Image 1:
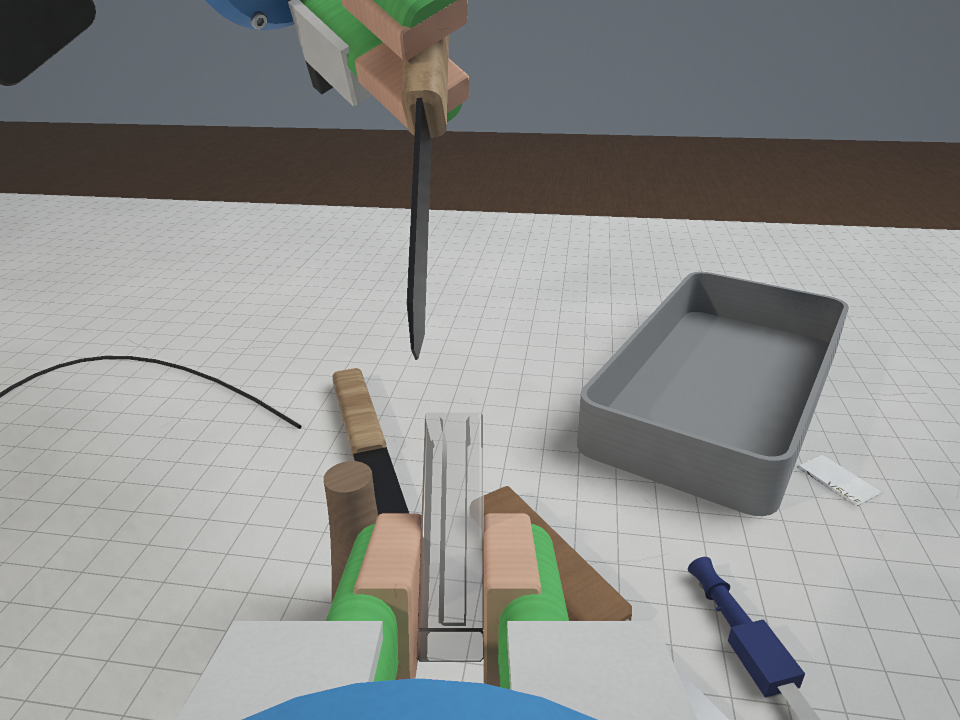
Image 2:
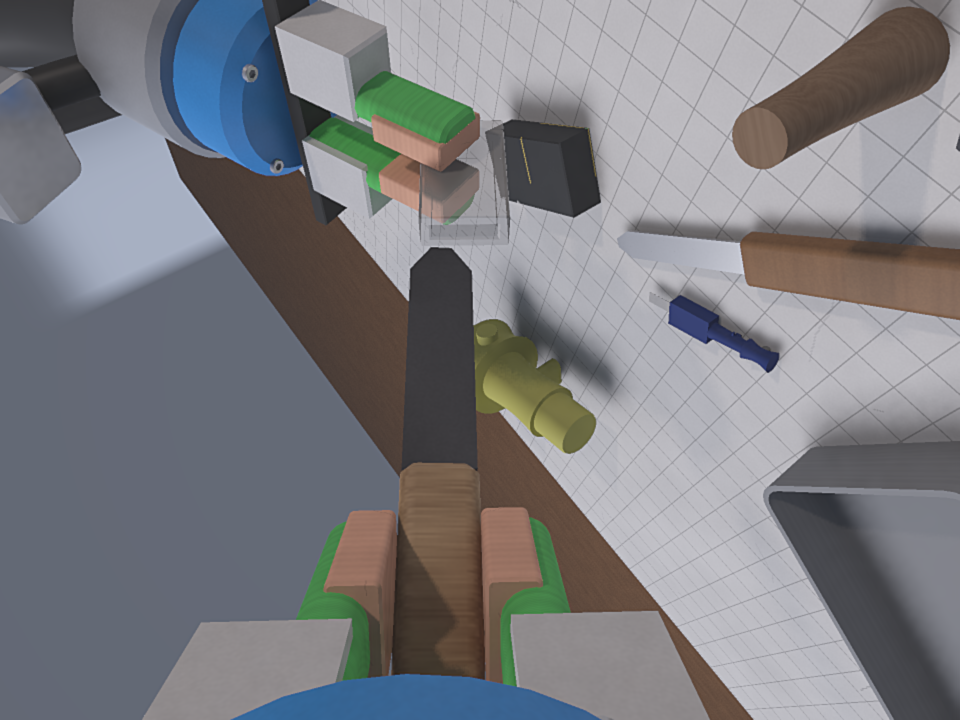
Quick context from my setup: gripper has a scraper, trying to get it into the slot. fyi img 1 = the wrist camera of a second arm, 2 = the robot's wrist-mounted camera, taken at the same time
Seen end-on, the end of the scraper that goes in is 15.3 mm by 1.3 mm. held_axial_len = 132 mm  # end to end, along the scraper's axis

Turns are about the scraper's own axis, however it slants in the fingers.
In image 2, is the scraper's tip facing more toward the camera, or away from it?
away
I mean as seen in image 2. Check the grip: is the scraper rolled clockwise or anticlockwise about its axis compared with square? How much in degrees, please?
5° clockwise
